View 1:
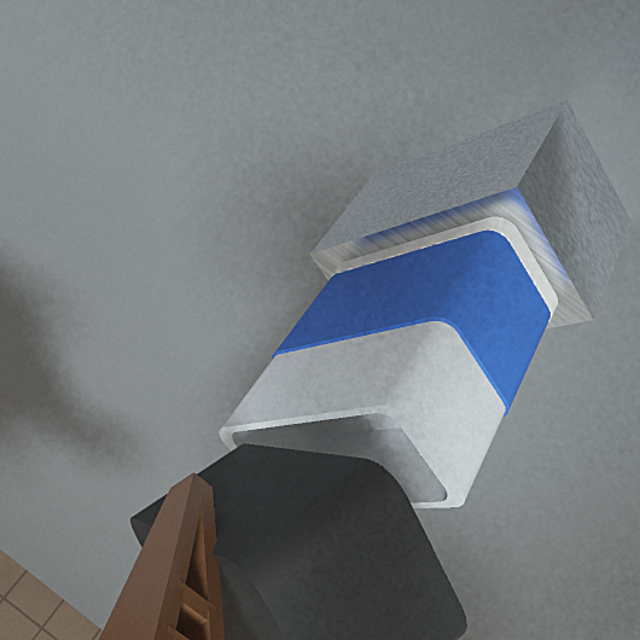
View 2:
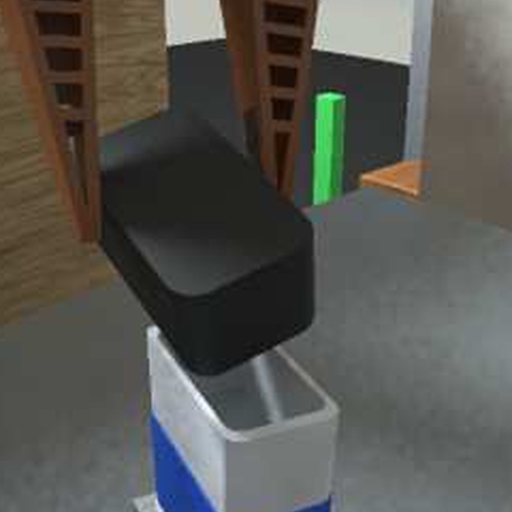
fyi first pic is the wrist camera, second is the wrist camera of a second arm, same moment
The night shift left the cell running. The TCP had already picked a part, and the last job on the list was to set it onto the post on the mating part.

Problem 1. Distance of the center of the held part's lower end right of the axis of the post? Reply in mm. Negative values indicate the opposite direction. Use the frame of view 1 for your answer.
7.0

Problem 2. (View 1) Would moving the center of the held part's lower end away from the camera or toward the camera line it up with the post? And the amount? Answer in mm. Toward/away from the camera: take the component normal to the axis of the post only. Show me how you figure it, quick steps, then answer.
View 1: leading end at (338, 526), post at (332, 464)
View 2: leading end at (198, 271), post at (235, 366)
Let g be the gap along the axis, d the offset away from view 1's camera, and s the offset to the right in view 1
s ≈ 7.0 mm
In view 1 it looks 8.7 mm out along the axis: 0.86 g + 0.52 d - 0.01 s = 8.7
In view 2 it looks -9.0 mm across the axis (right is positive): 0.88 d + 0.48 s = -9.0
Solving: g = 18.7 mm, d = -14.0 mm
=> away, 14.0 mm

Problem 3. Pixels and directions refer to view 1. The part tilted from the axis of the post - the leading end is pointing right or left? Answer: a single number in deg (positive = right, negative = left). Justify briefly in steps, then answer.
Leading end at (338, 526)
20 mm back along its center line: (249, 594)
If it were straight, that would be at (284, 621)
The difference has a component of 43.7 px left
At about 6.01 px/mm, that's 43.7 / 6.01 = 7.3 mm
Its rear end leans asin(7.3 / 20) = 21° that way, so its leading end points right
=> 21

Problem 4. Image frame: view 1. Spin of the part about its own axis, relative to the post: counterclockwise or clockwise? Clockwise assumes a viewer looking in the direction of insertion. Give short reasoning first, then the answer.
Across its leading end, its midline runs from (298, 449) to (376, 601)
Matched to the post, that would run from (302, 449) to (372, 599)
So it's rolled about 5° counterclockwise
=> counterclockwise

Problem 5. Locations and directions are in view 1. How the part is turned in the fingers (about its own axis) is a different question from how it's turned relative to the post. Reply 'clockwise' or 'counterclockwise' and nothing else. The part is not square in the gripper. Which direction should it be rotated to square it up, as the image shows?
clockwise
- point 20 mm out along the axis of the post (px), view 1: (285, 541)
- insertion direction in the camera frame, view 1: [0.45, -0.61, 0.65]
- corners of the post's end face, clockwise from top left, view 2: (142, 327), (239, 307), (345, 413), (230, 445)
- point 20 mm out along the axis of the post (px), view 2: (235, 290)
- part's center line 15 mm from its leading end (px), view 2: (190, 226)
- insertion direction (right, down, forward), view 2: [0.03, 0.81, 0.59]
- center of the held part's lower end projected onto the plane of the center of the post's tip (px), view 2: (200, 339)
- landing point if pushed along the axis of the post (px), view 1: (380, 450)

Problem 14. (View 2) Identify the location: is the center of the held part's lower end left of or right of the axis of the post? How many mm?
left, 8.6 mm

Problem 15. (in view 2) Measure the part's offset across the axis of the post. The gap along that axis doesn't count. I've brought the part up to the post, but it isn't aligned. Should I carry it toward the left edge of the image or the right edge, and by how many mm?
The right edge, 8.6 mm
